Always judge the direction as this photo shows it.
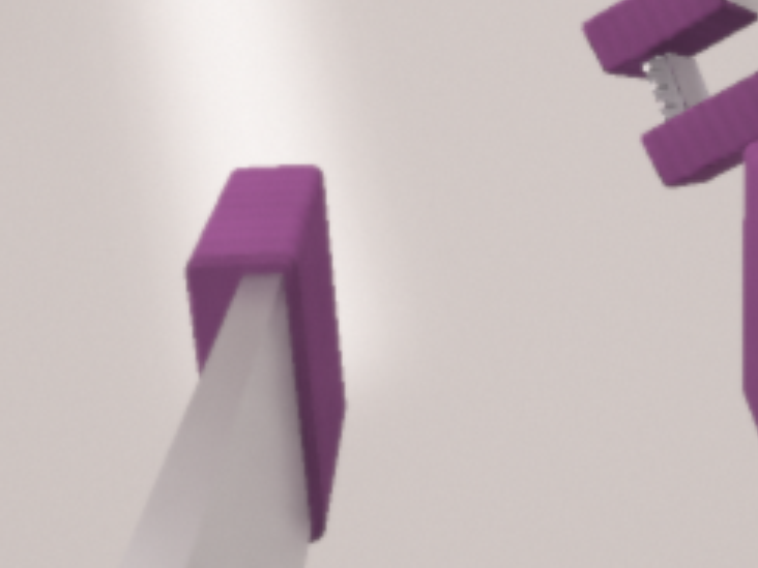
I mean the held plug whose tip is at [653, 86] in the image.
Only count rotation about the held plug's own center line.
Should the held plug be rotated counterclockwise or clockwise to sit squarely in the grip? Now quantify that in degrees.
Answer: 6 degrees counterclockwise
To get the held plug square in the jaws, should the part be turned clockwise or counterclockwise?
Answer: counterclockwise
